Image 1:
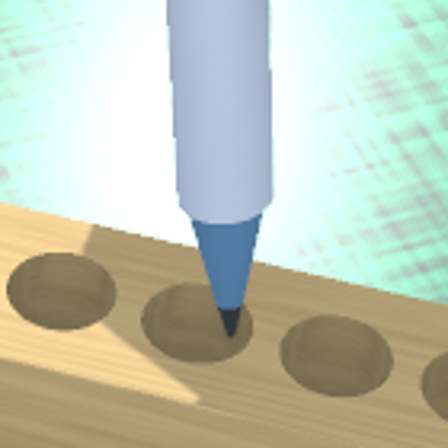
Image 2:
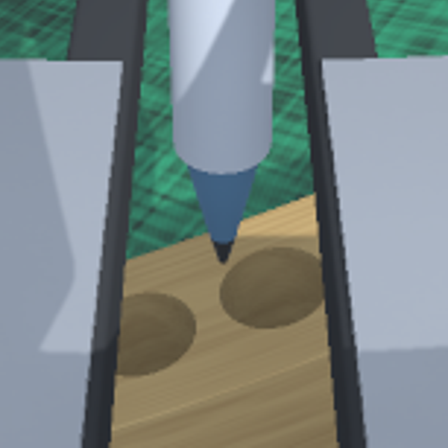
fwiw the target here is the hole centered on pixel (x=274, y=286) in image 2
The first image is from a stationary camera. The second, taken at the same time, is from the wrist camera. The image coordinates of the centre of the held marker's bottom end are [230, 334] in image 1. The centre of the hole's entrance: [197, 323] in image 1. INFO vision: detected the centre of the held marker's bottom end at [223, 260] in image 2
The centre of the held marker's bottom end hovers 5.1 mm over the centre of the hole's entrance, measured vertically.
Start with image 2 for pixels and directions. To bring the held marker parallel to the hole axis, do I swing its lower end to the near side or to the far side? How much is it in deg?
Near side, 3 deg
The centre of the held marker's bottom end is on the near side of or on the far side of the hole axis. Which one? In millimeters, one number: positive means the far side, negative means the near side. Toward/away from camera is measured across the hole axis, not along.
+4.9
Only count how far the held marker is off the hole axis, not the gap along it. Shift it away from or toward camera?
Toward
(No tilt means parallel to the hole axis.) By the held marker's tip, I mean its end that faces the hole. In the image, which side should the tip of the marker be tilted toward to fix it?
Right
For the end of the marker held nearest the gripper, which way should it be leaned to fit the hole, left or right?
left
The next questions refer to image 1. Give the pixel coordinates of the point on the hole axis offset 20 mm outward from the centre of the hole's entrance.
[210, 241]
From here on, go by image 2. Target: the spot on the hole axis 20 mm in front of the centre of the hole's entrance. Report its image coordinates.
[254, 212]
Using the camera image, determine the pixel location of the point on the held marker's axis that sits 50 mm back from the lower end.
[221, 45]
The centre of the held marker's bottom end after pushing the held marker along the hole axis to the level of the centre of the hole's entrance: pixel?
[228, 278]
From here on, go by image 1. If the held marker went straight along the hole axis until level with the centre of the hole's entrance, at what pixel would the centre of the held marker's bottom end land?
[227, 354]
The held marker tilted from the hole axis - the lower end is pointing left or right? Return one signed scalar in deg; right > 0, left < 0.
+10
